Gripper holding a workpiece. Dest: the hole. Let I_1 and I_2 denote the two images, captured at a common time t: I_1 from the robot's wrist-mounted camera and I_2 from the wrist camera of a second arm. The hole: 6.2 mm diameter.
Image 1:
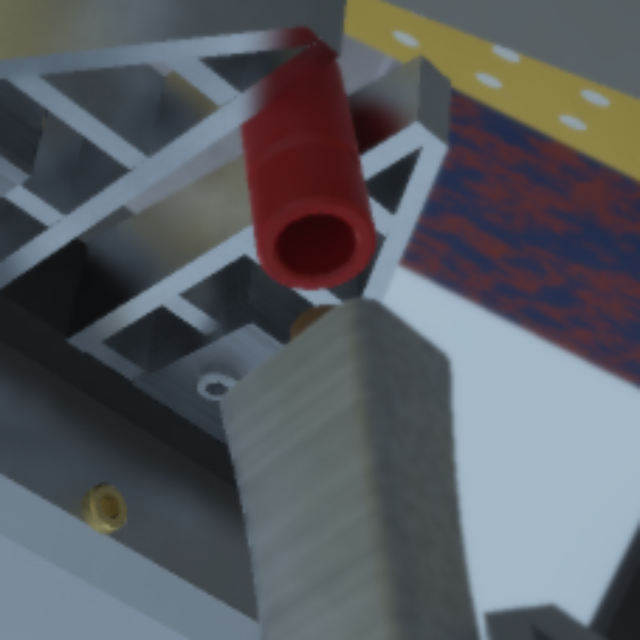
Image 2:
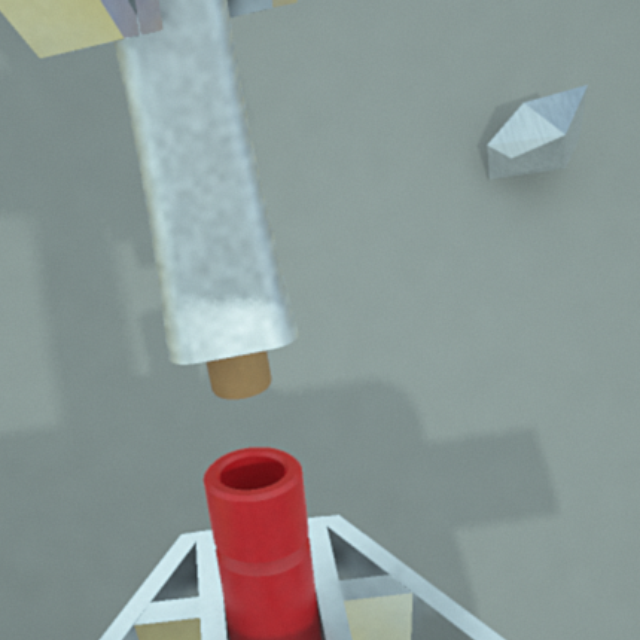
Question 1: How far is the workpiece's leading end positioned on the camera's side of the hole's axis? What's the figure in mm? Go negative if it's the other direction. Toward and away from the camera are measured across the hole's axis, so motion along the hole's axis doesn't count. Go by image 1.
0

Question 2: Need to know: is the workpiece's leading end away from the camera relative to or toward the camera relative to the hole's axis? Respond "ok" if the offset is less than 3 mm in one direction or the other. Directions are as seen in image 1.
ok

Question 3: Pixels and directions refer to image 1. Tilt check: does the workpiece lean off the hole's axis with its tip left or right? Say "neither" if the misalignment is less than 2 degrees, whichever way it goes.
neither

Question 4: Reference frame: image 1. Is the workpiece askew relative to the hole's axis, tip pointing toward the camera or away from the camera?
away
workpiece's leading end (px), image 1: (326, 331)
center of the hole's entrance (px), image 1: (316, 247)
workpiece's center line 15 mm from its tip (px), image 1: (346, 477)
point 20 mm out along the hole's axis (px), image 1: (349, 434)
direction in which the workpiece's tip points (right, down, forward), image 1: [0.00, -0.65, 0.76]
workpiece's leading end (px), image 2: (242, 386)
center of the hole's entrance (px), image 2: (251, 470)
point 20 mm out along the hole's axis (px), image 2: (223, 268)
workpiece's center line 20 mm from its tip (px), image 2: (198, 164)
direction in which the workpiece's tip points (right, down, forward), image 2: [0.21, 0.90, 0.38]
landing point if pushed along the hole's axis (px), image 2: (254, 472)
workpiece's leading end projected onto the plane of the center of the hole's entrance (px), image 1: (313, 252)
